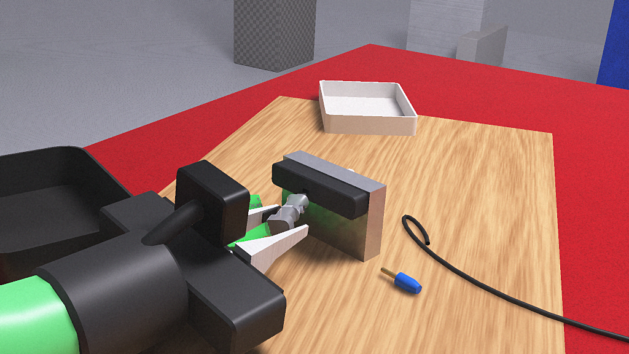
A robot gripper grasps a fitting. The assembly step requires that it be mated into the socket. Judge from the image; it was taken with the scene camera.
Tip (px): [302, 195]
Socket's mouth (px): [305, 191]
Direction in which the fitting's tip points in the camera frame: [0.30, -0.39, 0.87]
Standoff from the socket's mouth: 4.0 mm
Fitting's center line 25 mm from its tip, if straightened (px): [280, 203]
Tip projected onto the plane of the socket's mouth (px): [305, 194]
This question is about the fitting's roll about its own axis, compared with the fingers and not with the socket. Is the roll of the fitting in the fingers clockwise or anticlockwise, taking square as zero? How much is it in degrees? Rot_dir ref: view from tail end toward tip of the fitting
Unclear from this view: somewhere between 7° anticlockwise and 46° anticlockwise. A closer look or another angle would help.
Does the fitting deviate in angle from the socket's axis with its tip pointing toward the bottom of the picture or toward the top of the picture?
Up
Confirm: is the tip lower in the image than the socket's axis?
Yes
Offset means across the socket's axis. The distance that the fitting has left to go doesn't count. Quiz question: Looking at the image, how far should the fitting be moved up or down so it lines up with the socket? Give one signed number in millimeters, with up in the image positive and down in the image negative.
+2.1 mm
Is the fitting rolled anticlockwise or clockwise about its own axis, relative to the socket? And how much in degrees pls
Hard to tell from this view: probably between 6° clockwise and 32° anticlockwise. I'd look again from closer, or from another side.
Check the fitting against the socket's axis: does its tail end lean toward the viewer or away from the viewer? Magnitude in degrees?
22° toward
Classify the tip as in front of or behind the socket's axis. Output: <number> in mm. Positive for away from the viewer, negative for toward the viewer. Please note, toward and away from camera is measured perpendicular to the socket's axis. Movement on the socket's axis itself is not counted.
1.6
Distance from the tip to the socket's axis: 2.7 mm
